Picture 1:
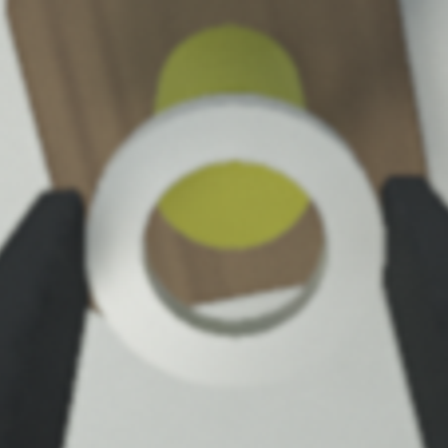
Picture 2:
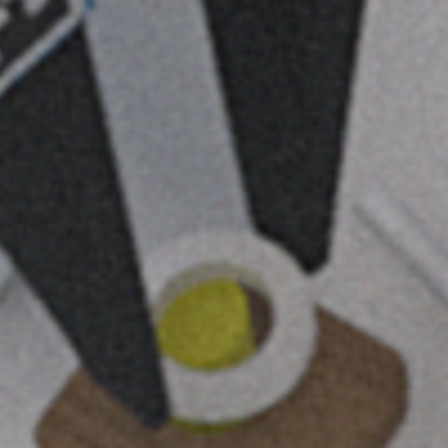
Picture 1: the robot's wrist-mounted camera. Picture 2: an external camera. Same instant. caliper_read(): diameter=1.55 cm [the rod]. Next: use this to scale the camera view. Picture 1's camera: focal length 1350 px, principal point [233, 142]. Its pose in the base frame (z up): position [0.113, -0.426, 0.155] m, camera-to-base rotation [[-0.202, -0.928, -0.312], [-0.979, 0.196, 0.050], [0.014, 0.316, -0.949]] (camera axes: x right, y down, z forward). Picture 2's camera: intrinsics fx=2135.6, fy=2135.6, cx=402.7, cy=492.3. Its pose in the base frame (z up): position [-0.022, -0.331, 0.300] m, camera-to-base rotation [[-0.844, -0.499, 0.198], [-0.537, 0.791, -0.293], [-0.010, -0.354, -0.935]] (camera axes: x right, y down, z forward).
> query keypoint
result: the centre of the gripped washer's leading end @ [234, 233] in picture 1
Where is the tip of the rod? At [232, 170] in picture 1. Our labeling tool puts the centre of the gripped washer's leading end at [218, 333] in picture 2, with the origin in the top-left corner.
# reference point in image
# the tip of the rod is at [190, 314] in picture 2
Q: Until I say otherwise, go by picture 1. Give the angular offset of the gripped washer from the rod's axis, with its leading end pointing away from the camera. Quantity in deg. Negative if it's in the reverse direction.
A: 4

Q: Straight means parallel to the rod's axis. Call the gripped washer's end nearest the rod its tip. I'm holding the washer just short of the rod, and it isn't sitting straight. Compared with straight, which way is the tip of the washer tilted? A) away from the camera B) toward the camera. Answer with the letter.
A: A

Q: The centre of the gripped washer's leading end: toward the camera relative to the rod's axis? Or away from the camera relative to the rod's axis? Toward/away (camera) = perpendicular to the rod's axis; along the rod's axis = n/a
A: away

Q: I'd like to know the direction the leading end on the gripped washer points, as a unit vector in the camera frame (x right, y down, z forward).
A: [-0.01, -0.25, 0.97]

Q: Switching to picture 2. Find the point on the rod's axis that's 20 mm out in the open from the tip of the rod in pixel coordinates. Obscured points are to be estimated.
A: [174, 246]

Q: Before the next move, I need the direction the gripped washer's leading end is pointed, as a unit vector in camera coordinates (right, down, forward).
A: [0.06, 0.39, 0.92]

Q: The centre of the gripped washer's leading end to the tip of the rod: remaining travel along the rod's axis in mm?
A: 2.0 mm

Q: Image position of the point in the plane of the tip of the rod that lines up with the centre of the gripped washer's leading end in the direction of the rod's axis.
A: [219, 339]

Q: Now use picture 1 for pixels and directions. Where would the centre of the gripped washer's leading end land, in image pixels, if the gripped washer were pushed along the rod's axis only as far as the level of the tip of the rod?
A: [233, 225]

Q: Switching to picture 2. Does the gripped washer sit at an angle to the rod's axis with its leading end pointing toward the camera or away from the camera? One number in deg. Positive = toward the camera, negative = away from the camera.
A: 3
